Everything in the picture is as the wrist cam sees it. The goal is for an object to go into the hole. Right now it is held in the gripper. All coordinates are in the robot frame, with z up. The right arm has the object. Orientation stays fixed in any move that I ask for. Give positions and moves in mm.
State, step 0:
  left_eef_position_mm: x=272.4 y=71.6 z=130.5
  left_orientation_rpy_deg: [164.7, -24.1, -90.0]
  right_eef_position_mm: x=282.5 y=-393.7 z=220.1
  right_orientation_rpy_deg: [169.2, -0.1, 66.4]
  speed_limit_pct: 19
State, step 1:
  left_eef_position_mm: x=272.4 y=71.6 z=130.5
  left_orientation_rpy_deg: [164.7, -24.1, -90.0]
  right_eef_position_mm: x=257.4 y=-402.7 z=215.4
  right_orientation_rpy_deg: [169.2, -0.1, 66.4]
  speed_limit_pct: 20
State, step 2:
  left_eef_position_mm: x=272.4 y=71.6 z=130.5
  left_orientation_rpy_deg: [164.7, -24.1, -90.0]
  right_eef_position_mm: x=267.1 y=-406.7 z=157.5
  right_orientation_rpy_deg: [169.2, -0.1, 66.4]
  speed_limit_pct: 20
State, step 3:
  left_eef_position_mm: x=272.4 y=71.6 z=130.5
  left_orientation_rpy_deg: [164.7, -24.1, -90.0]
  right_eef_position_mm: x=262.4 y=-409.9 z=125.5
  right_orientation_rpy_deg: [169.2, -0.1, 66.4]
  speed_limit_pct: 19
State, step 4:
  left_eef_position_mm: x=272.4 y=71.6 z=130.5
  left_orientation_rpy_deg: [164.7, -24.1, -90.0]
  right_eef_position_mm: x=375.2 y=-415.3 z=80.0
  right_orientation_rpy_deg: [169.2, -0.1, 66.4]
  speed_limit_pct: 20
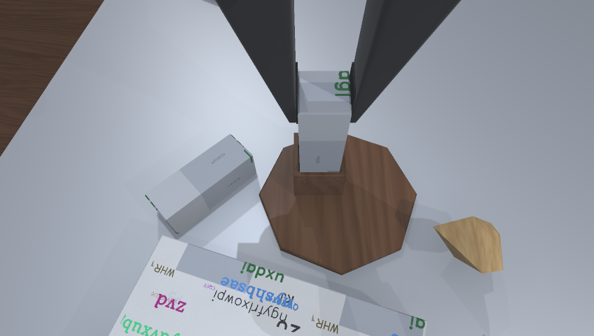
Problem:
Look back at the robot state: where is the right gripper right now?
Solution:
x=375.2 y=-415.3 z=80.0
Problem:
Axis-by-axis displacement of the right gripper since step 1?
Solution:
x=117.8 y=-12.6 z=-135.4
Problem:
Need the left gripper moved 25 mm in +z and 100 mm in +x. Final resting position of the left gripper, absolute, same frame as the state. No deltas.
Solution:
x=372.4 y=71.6 z=155.5
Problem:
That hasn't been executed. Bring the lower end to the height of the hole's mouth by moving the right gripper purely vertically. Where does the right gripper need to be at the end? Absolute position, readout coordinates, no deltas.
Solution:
x=375.2 y=-415.3 z=78.5
